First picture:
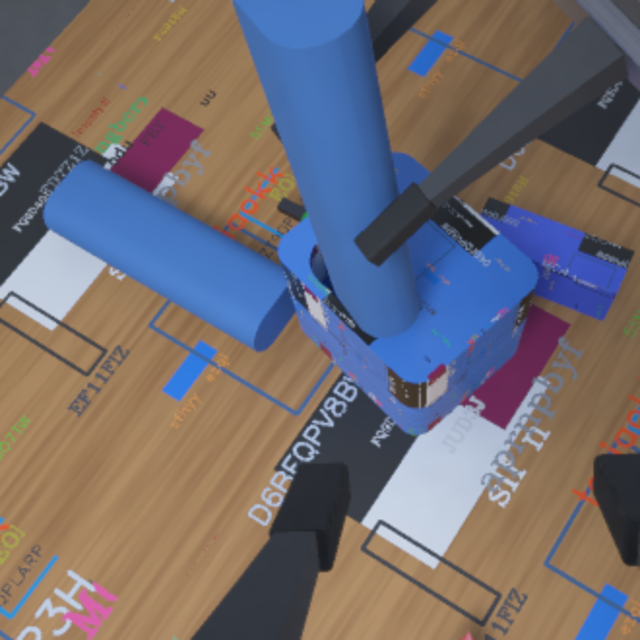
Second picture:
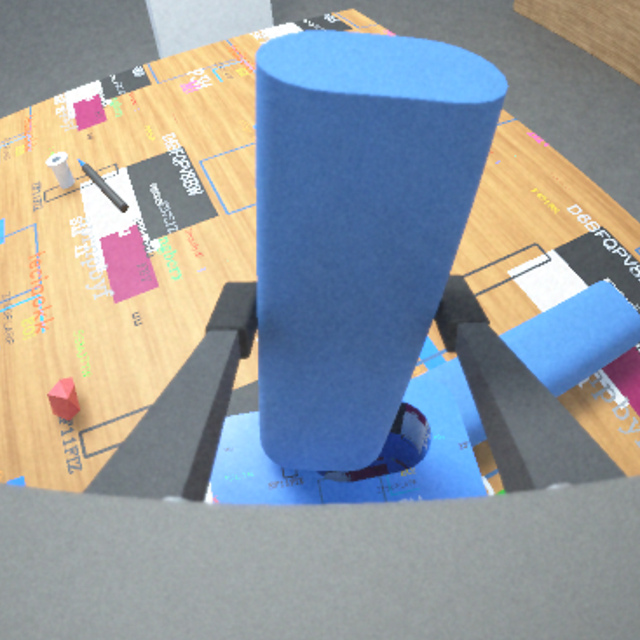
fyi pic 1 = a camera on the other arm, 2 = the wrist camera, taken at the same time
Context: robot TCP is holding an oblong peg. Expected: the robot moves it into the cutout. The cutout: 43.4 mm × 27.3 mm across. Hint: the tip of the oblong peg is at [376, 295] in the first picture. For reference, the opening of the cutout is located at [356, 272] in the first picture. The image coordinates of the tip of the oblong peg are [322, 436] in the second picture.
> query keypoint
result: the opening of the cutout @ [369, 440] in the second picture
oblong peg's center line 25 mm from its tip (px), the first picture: [365, 256]
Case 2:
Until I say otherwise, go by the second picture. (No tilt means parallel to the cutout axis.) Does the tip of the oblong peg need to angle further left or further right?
Further right
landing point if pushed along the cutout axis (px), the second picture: [322, 441]
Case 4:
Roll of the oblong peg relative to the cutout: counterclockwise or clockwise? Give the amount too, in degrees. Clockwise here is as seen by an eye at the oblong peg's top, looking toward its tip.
10 degrees clockwise
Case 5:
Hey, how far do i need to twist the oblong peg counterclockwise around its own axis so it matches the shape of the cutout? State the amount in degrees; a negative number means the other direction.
10
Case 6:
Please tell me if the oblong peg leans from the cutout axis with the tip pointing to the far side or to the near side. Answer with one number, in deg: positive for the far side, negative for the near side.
-3
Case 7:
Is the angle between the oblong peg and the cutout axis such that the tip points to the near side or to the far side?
near side
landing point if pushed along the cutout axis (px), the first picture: [376, 301]
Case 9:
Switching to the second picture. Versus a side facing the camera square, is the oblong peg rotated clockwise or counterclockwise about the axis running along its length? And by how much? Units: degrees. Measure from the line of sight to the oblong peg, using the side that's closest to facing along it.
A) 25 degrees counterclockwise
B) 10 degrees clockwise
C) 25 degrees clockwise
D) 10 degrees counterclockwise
D
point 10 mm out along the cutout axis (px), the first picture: [354, 258]
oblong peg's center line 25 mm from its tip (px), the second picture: [329, 398]
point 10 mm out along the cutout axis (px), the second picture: [370, 427]
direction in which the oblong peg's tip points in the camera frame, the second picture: [-0.03, 0.68, 0.73]
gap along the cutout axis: 4.3 mm
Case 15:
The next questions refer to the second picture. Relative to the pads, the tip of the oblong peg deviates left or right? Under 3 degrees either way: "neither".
left
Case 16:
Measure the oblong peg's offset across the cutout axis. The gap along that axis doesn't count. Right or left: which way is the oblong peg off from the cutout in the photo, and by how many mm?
Left, 15.7 mm
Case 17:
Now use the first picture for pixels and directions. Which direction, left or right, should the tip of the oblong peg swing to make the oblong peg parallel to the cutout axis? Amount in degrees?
5 degrees left
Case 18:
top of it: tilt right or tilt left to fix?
right
